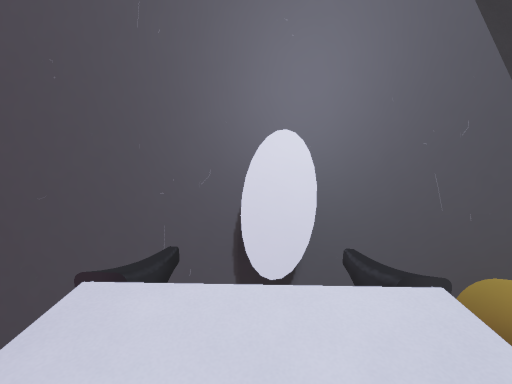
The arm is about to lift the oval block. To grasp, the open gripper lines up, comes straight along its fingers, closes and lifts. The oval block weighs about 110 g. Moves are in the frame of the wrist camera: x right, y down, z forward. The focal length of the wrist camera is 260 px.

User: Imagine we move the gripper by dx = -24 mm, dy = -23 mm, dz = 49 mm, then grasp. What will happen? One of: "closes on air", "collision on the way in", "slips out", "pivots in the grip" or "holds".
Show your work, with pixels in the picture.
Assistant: Open fingertips: [166, 207] and [288, 208]
Their height above the table: 8 mm
Way in: a finger hits the oval block at [297, 227].
Answer: collision on the way in
